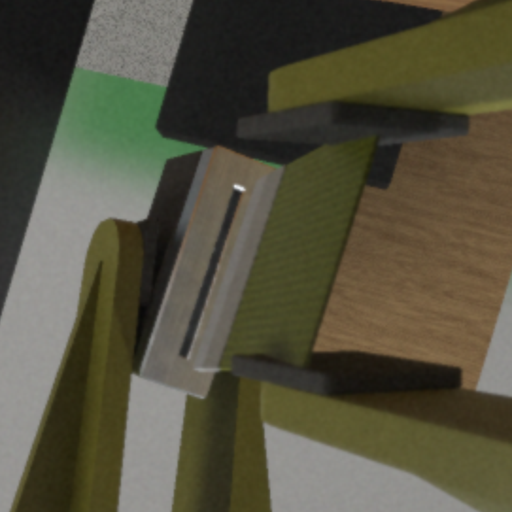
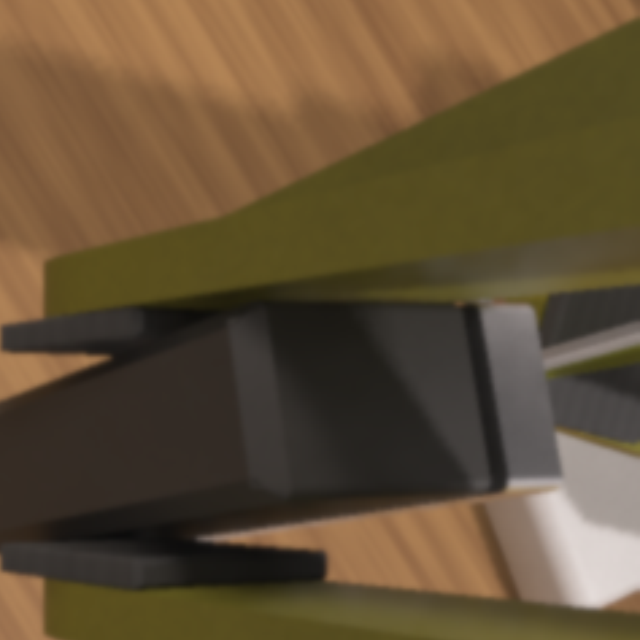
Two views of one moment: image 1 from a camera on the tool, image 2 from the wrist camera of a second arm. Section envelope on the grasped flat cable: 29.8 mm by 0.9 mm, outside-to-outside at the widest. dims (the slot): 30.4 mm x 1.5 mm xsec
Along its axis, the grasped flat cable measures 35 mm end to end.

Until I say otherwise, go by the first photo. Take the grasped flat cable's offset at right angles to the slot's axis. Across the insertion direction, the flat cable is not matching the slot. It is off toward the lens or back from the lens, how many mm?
Toward the lens, 7.2 mm.
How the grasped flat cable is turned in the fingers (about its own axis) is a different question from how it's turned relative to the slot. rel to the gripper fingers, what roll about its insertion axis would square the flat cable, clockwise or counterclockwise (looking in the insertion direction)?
counterclockwise
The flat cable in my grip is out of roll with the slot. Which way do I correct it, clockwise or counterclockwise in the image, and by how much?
Counterclockwise, by 2.8°.
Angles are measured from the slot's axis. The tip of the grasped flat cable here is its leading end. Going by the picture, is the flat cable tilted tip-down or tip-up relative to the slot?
tip-down
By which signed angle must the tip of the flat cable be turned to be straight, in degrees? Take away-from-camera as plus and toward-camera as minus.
-4.9°
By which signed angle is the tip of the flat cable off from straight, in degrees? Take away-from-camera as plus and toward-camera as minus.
+4.9°
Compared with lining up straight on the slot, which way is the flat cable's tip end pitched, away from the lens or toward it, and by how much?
Away from the lens, 4.9°
